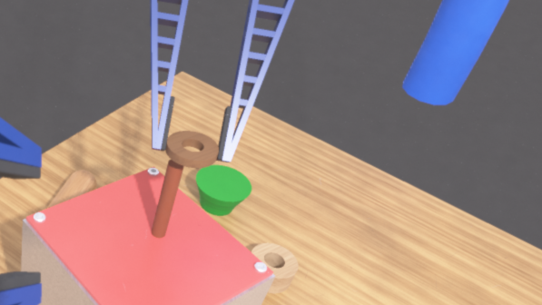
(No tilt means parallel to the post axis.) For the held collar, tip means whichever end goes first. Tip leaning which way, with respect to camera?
Toward the camera.

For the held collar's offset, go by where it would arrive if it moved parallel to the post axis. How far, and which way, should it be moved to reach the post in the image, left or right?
5.8 mm left
